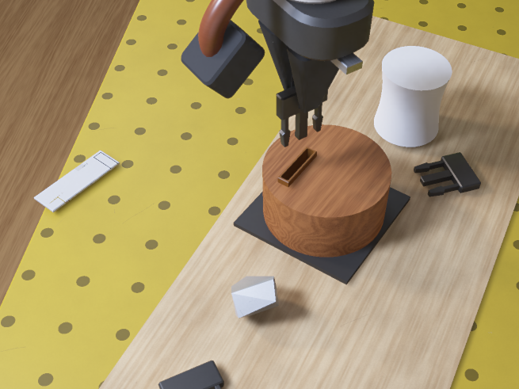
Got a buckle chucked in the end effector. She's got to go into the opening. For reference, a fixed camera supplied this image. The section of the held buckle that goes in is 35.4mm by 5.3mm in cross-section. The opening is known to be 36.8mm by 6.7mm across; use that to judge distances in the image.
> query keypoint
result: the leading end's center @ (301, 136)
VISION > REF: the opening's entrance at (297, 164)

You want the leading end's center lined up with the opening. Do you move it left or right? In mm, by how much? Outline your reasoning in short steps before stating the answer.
Leading end at (301, 136), opening at (297, 164)
Gap along the axis ≈ 26.1 mm
Pushed straight in, it lands at (300, 162)
Its miss has a component of 2.2 px right
Scale that way ≈ 1.35 px/mm
Offset = 2.2 / 1.35 = 1.6 mm
Final answer: left, 1.6 mm

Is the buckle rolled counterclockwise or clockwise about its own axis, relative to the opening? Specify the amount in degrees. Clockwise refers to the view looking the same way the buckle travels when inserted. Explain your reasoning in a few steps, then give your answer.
Across its leading end, its midline runs from (282, 145) to (318, 128)
Matched to the opening, that would run from (288, 149) to (312, 124)
So it's rolled about 22° clockwise
Final answer: clockwise, 22 degrees
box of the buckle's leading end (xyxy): [280, 126, 321, 147]
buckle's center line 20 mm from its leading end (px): (301, 115)
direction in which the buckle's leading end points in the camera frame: [-0.05, 0.61, 0.79]
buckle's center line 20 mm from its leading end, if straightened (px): (301, 115)
